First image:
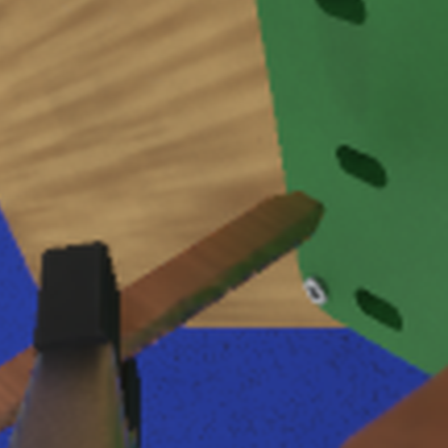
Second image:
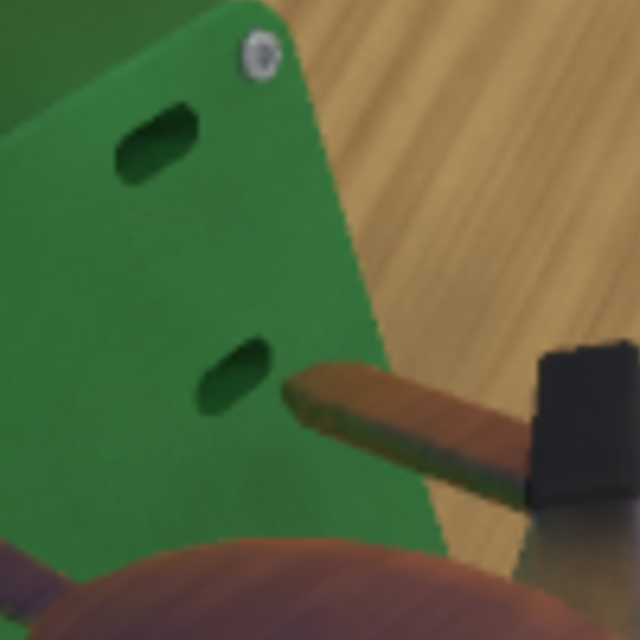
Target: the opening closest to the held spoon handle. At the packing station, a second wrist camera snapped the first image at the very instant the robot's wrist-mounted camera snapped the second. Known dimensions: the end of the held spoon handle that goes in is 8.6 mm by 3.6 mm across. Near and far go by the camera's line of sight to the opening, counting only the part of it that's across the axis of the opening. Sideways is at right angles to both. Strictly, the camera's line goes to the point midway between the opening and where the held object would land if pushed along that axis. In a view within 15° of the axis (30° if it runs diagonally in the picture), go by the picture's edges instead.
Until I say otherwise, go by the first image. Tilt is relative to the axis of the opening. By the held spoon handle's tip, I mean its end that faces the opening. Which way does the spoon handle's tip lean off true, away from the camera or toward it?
Away
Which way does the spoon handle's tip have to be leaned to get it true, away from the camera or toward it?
Toward
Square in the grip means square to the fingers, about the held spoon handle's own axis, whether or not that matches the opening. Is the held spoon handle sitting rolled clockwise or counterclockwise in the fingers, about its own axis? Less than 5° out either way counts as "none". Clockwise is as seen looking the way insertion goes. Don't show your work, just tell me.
Clockwise
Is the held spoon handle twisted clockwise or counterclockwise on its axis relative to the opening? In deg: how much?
Clockwise, 8°
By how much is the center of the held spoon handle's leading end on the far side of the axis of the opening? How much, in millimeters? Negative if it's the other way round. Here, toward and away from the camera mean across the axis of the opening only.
1
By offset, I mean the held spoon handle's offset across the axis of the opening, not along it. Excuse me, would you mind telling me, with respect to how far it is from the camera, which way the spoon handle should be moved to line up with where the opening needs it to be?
Nearer the camera
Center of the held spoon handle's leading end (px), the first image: (310, 202)
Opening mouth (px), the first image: (361, 166)
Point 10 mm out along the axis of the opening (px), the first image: (303, 200)
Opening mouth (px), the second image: (234, 376)
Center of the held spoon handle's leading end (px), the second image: (302, 382)
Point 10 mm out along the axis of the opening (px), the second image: (314, 402)
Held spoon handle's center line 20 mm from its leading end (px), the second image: (467, 445)
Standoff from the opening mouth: 8 mm
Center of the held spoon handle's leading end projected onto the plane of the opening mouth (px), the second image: (235, 361)
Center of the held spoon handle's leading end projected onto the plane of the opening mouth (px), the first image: (359, 173)
